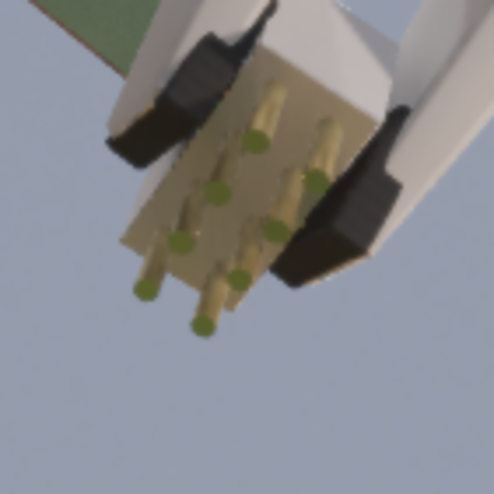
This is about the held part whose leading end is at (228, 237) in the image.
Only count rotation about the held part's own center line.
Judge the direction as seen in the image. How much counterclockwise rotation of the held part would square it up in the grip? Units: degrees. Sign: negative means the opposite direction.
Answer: -5
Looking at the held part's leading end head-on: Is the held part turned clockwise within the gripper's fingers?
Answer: no
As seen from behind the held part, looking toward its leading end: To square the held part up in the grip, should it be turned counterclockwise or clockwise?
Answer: counterclockwise
